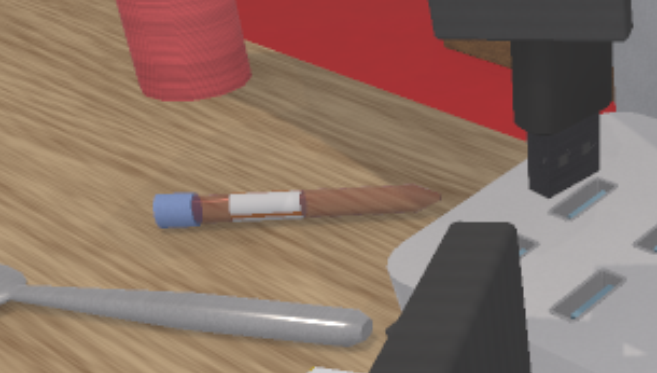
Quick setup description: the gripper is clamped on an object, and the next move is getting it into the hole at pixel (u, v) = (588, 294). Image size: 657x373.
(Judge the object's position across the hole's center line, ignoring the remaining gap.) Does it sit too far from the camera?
Yes.

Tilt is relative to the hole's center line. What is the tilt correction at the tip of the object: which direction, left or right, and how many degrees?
Right, 9.5°

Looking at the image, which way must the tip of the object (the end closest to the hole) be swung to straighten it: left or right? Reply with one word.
right

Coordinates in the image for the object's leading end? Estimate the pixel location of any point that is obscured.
(564, 180)

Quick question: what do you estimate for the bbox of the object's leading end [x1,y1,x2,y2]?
[527, 161, 600, 200]

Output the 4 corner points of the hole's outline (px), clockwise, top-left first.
(551, 310), (602, 270), (623, 279), (573, 320)

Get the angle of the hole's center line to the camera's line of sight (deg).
53.7 deg

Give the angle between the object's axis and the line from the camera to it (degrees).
58.7 deg

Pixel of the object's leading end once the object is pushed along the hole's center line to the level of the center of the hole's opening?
(582, 269)
